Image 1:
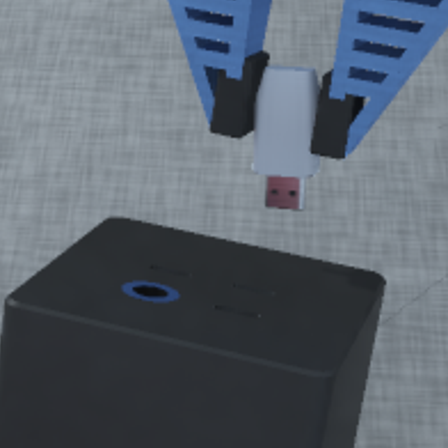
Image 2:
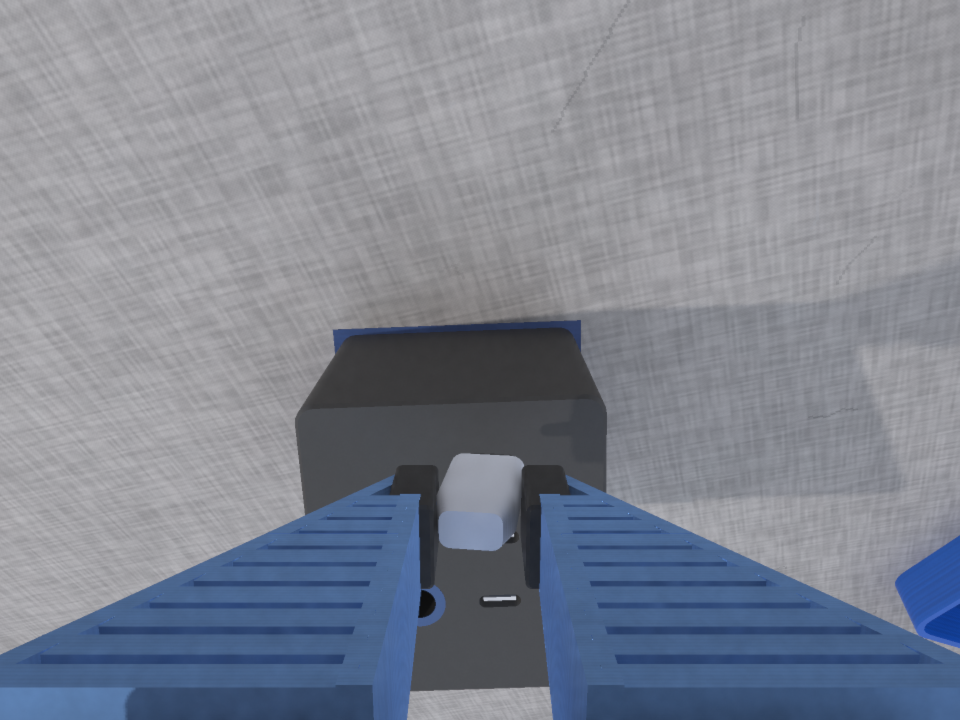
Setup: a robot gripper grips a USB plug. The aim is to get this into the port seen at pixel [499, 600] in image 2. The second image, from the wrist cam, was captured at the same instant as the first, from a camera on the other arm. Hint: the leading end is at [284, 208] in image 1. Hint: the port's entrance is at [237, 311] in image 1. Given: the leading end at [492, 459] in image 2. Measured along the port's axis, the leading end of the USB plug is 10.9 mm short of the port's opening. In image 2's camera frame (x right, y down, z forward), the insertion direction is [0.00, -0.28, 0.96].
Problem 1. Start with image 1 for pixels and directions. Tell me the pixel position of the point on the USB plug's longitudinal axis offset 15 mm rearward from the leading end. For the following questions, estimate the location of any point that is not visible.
[287, 132]
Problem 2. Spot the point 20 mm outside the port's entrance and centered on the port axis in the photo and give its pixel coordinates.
[254, 205]
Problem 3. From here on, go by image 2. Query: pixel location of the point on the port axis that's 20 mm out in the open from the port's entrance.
[502, 664]
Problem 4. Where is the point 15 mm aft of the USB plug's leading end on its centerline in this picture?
[481, 494]
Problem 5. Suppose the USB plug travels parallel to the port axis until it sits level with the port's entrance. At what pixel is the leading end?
[491, 436]
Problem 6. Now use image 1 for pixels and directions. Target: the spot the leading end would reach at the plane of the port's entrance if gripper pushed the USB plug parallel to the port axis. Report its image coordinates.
[275, 260]
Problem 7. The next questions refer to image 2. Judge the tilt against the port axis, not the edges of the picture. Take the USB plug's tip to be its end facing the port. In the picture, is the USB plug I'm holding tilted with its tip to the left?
No
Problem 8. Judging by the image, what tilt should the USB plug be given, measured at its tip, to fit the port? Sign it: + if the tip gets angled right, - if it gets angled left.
-8°
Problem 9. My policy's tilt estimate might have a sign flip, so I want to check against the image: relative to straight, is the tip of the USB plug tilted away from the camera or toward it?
The tip is tilted away from the camera.
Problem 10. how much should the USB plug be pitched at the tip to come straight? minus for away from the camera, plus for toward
+2°
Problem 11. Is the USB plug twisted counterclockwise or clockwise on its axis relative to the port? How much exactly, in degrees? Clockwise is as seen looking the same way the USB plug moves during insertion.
2° clockwise
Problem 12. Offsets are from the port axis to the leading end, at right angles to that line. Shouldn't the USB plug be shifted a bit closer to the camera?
No
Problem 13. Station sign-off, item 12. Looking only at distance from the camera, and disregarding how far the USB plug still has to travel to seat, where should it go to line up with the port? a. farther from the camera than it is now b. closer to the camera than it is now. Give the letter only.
a
